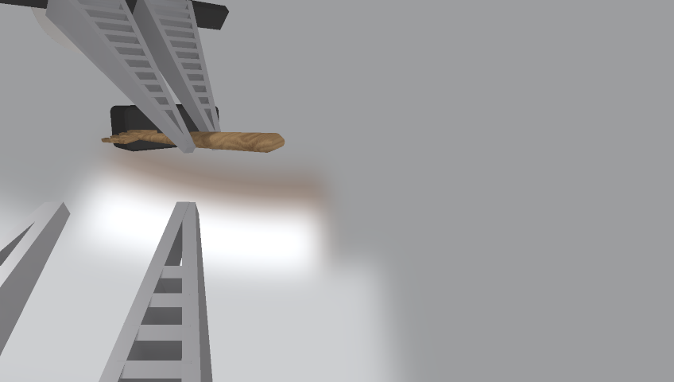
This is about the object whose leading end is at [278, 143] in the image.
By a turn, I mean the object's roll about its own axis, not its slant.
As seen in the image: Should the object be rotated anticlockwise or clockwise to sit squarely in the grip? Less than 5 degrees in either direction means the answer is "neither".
clockwise
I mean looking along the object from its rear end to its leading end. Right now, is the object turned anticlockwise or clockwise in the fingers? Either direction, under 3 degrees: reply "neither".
clockwise
